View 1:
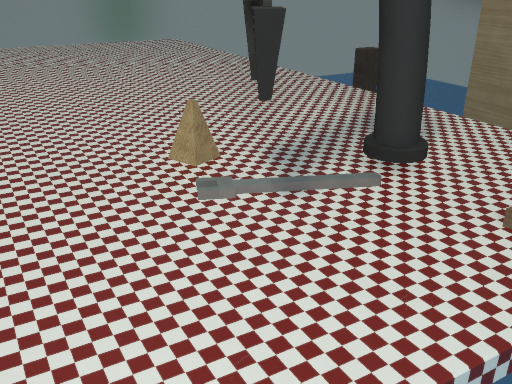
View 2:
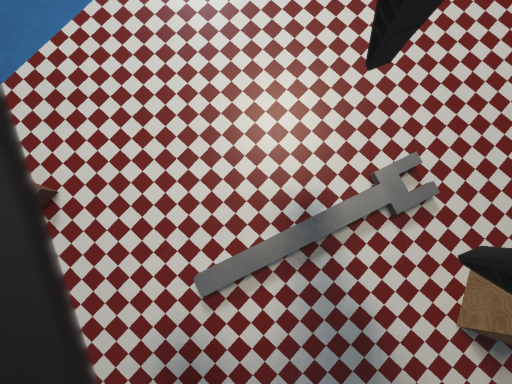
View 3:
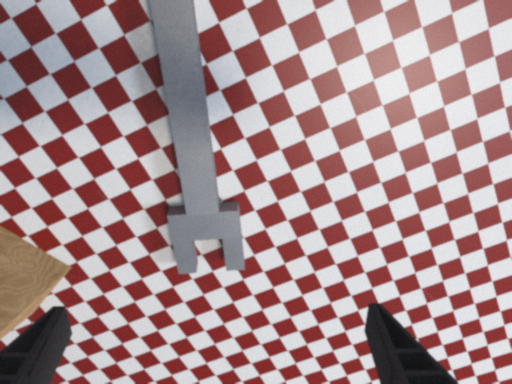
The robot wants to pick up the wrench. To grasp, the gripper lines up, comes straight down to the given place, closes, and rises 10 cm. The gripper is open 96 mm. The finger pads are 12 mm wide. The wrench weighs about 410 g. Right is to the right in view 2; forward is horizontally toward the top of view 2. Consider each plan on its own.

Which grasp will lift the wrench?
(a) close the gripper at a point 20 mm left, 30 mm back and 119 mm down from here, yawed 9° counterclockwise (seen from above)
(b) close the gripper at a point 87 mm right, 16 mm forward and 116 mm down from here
(a)

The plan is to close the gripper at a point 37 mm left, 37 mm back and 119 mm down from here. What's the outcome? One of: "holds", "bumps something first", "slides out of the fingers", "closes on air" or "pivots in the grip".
holds

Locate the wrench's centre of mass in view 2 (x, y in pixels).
(324, 223)

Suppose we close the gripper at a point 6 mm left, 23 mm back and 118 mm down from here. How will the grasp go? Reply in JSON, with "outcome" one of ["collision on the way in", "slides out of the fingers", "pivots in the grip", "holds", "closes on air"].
{"outcome": "holds"}

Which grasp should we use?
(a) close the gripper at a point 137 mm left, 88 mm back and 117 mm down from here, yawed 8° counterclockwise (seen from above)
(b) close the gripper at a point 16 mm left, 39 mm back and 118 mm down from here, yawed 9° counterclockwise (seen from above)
(b)

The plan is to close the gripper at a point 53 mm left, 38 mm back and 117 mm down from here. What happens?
It's held firmly, and lifts cleanly.
